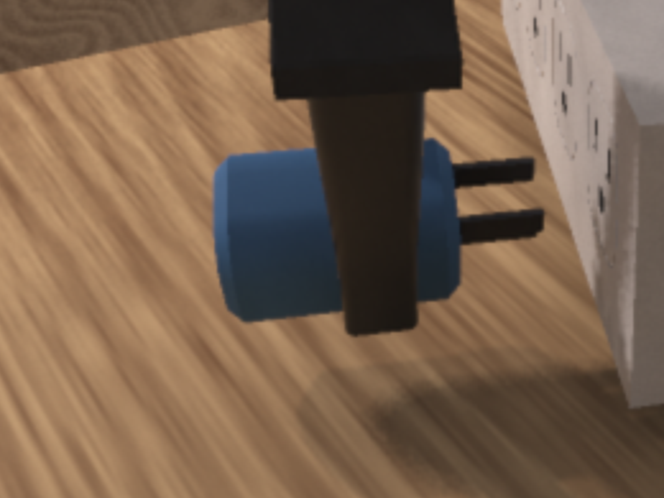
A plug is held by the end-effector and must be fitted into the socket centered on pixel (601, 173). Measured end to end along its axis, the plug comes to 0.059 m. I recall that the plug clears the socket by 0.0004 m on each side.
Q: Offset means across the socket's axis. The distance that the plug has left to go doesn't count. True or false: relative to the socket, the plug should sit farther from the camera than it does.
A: False
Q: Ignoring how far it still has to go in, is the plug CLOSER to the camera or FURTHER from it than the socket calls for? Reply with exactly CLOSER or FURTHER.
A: FURTHER
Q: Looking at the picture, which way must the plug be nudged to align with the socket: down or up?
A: Up
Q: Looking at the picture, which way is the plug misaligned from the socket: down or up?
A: Down
